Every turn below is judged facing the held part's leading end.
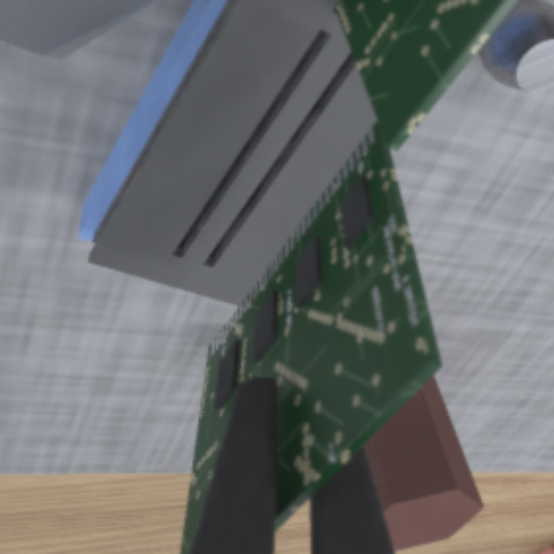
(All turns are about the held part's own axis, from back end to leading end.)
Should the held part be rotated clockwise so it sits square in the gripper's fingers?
Yes
